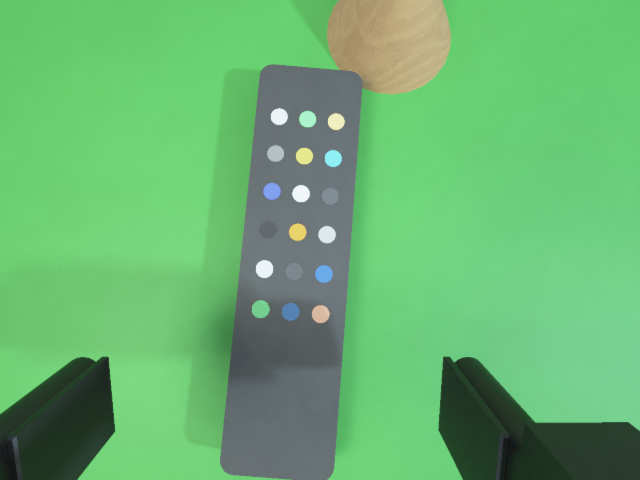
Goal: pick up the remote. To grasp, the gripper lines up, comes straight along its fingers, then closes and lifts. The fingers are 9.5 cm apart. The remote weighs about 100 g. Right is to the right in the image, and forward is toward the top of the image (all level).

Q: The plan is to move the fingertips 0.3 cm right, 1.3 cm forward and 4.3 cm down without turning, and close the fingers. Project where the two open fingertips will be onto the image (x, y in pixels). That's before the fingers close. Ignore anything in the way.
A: (178, 328) and (410, 328)

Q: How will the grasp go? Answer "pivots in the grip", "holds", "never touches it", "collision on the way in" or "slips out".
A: holds

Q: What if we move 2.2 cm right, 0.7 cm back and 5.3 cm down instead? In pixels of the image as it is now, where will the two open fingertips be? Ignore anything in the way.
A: (230, 371) and (449, 370)
